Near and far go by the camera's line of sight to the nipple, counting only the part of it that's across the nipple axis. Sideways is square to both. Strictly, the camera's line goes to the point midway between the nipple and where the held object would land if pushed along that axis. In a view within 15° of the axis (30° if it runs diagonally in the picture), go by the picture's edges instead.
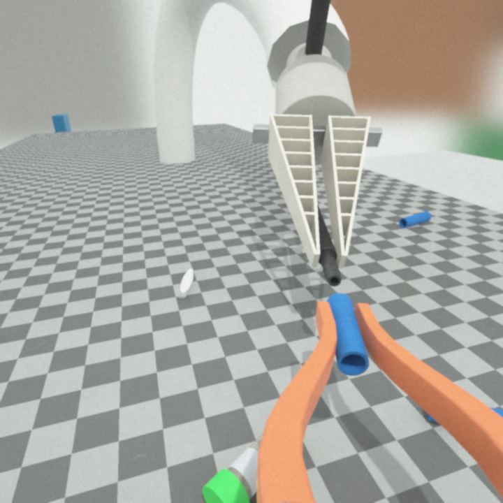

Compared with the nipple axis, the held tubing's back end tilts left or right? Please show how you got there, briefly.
Leading end at (338, 303)
30 mm back along its center line: (349, 347)
If it were straight, that would be at (352, 349)
The difference has a component of 2.9 px left
At about 2.79 px/mm, that's 2.9 / 2.79 = 1.0 mm
Its back end leans asin(1.0 / 30) = 2° that way, so its leading end points right
=> left
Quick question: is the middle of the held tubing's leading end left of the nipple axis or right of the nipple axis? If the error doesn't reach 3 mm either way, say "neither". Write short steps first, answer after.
Leading end at (338, 303), nipple at (334, 280)
Gap along the axis ≈ 17.0 mm
Pushed straight on, it lands at (332, 283)
Its miss has a component of 2.7 px left
Scale that way ≈ 2.12 px/mm
Offset = 2.7 / 2.12 = 1.3 mm
=> neither
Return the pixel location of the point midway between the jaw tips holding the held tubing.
(340, 310)
